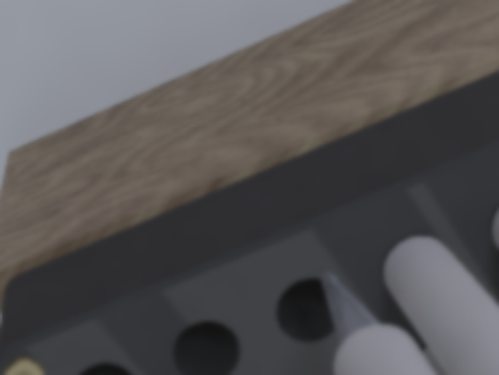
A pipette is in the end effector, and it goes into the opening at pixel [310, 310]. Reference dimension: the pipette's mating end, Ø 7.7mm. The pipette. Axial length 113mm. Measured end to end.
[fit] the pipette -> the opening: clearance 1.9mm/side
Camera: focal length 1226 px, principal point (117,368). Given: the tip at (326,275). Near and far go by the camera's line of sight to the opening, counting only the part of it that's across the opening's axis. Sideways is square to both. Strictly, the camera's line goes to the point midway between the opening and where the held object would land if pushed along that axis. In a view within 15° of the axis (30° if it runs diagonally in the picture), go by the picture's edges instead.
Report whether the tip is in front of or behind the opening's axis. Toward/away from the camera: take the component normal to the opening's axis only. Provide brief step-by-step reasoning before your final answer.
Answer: Tip at (326,275), opening at (310,310)
Gap along the axis ≈ 7.4 mm
Pushed straight in, it lands at (317,260)
Its miss has a component of 40.9 px toward the viewer
Scale that way ≈ 5.64 px/mm
Offset = 40.9 / 5.64 = 7.3 mm
Final answer: In front
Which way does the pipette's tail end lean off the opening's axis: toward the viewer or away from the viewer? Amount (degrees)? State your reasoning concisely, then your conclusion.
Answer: If it were straight, the pipette would be seen about 22° from end-on
It's seen about 22° from end-on
Its tail end leans 22 - 22 = 0°
Final answer: 0°
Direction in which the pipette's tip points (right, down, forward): [-0.03, -0.40, 0.92]
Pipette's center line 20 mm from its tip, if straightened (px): (352,321)
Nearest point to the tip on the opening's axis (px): (318,326)
